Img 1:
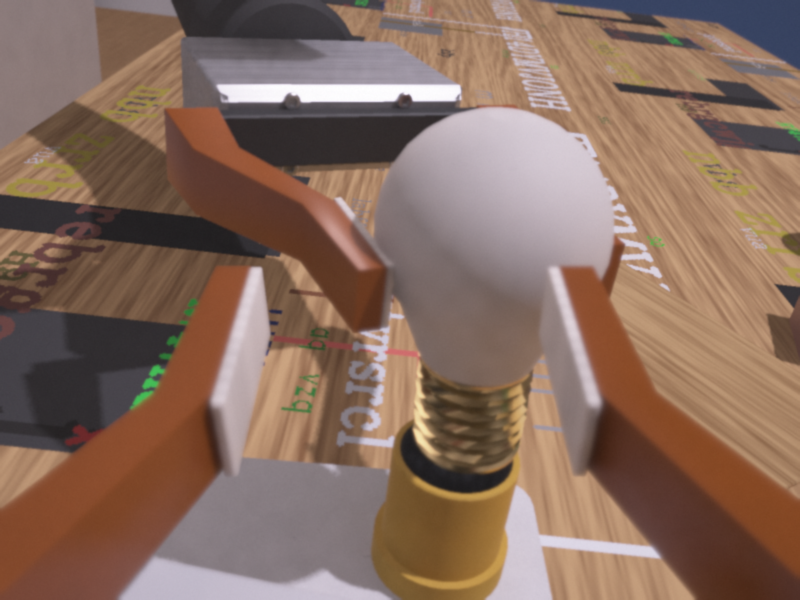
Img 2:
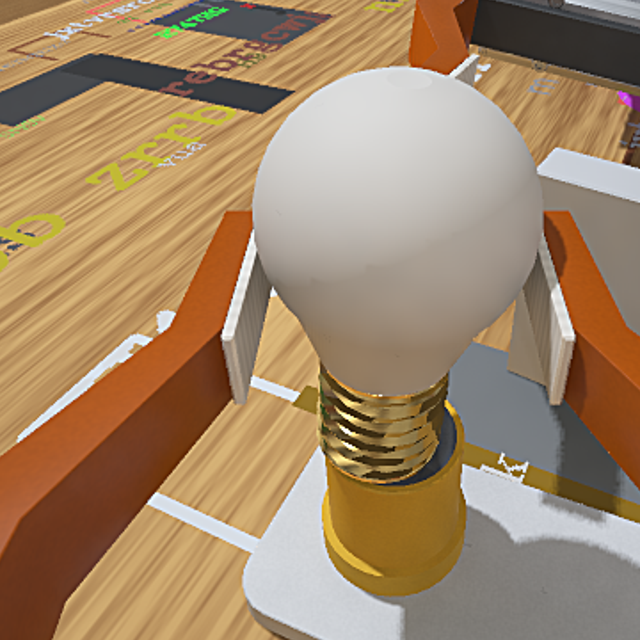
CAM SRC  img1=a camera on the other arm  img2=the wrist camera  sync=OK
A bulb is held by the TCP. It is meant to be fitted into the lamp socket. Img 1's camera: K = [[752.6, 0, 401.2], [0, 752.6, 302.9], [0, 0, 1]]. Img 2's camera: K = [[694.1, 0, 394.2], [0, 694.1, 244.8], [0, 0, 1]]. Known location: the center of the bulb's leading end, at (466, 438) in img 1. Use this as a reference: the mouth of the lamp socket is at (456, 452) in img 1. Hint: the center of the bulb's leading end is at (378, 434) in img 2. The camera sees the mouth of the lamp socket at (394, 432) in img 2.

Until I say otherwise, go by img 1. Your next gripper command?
Swing the bulb's upper end 3° to the right and 2° away from the viewer, pivoting on its lower end. Shift the bulb 1.6 mm to the left and 3.5 mm toward the viewer. Then guide it straight in.
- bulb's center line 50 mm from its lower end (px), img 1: (488, 252)
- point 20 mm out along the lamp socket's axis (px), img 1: (469, 383)
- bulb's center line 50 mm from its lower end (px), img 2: (395, 239)
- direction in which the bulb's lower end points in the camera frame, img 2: [-0.07, 0.81, 0.58]
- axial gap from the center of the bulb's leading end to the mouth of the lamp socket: 1.8 mm
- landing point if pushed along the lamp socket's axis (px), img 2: (378, 439)
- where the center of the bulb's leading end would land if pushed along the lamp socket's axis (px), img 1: (465, 444)
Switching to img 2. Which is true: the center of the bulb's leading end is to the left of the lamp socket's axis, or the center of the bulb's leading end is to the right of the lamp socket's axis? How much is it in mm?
left, 3.3 mm
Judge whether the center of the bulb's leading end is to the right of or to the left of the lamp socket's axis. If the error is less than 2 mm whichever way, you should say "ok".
left
